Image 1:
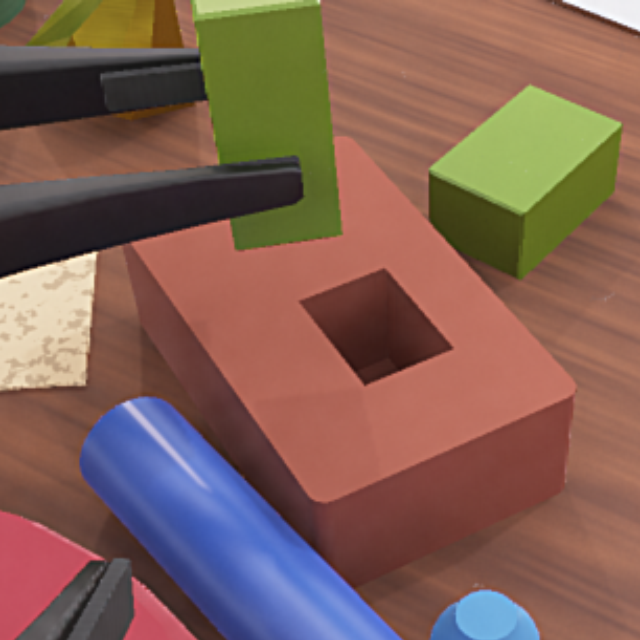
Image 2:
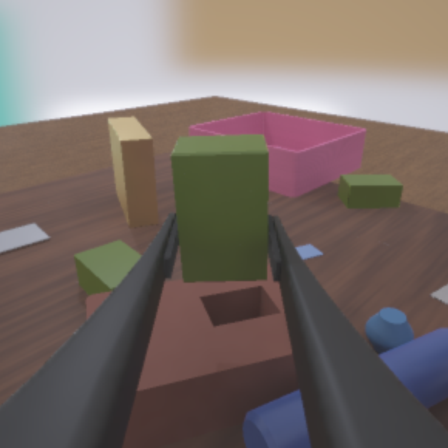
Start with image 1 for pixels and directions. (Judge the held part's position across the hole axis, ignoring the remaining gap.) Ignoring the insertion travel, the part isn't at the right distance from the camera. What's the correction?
Bring it closer to the camera.
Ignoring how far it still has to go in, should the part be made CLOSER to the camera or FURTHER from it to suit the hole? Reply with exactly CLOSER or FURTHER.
CLOSER
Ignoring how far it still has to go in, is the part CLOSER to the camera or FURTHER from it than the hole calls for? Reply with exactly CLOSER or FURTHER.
FURTHER
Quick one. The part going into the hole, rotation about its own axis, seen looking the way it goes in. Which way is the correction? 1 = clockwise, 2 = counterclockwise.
2
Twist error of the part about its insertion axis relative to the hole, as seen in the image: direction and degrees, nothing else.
clockwise 19°
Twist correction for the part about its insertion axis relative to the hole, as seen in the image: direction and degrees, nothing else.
counterclockwise 19°
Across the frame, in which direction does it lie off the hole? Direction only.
left
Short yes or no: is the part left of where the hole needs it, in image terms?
Yes
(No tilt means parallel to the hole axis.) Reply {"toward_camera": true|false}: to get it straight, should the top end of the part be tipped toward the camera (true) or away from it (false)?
{"toward_camera": true}
